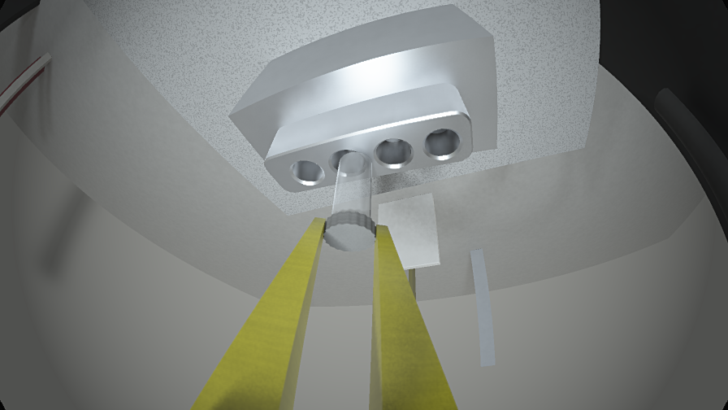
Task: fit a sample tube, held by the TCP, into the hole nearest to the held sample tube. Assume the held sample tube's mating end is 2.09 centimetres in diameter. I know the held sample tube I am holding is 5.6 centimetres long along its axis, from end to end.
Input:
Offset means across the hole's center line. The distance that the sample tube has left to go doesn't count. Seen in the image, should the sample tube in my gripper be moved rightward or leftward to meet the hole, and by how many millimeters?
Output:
Leftward, 5.1 mm

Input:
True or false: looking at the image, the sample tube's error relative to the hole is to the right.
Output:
True

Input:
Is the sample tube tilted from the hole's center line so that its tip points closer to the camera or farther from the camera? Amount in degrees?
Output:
Farther, 4 deg

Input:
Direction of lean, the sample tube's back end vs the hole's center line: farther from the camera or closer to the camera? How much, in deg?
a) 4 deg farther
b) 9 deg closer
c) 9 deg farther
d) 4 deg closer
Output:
d

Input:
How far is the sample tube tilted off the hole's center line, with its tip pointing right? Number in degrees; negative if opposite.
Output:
-1

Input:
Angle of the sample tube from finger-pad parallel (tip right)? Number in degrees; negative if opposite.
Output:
-2

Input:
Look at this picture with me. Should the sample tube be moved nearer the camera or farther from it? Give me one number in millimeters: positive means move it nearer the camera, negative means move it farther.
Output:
-1.9 mm
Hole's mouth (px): (347, 164)
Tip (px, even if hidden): (355, 163)
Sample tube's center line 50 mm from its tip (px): (350, 229)
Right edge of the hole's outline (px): (364, 166)
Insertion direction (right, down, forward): [0.05, -0.81, 0.58]
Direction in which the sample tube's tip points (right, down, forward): [0.04, -0.77, 0.64]

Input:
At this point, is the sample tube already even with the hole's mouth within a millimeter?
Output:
Yes
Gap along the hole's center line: 0.9 mm
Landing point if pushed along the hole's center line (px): (355, 162)
